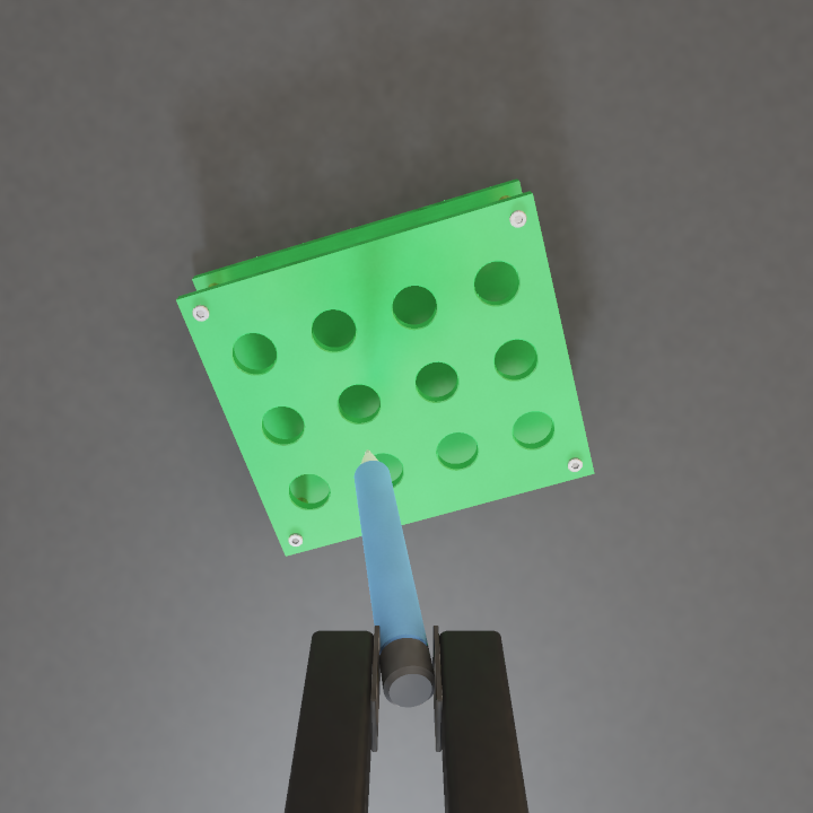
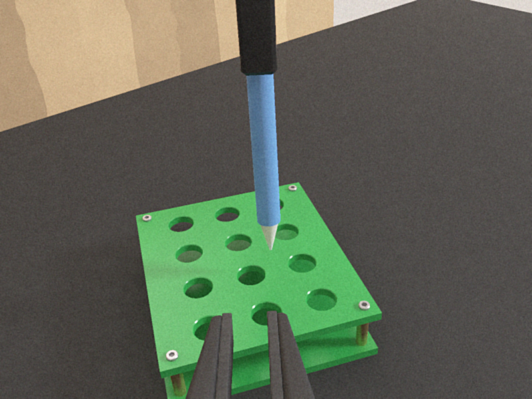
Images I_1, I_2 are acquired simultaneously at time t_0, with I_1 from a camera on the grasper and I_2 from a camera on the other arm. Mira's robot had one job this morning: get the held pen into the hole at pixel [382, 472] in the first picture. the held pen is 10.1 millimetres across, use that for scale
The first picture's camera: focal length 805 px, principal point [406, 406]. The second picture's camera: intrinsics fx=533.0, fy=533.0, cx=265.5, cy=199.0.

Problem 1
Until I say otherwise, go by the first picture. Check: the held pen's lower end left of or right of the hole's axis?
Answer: Left
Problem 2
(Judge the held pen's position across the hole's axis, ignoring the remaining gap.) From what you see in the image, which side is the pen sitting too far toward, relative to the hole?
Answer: The left
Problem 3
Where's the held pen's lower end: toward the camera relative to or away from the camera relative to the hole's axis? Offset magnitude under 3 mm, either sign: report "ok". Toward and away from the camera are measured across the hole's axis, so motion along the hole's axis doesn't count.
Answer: Toward
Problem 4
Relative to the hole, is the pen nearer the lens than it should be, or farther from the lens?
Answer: Nearer
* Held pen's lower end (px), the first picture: [367, 451]
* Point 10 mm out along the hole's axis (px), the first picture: [383, 488]
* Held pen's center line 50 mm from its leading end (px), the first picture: [384, 545]
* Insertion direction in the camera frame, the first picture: [-0.04, -0.41, 0.91]
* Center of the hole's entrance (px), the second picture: [302, 262]
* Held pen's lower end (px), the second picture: [270, 249]
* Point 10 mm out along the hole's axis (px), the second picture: [301, 246]
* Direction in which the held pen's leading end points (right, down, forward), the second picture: [0.06, 0.86, 0.50]
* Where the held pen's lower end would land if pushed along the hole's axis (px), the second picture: [271, 270]
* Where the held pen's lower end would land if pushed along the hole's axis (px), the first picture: [367, 432]
